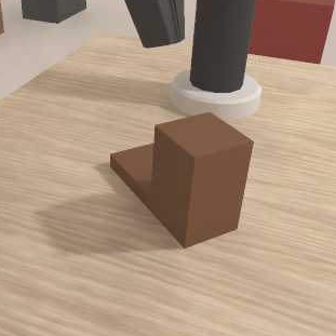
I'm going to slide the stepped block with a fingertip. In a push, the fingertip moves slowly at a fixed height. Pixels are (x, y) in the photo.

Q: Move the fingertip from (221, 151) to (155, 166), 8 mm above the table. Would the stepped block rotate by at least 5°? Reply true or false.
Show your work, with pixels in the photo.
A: In the photo, it goes mostly left.
The center of mass is at (187, 177). Projected to the push's height, it's at (184, 202).
The push's line passes above the center of mass.
Pushing left, above the center of mass, turns it counterclockwise.
Answer: true
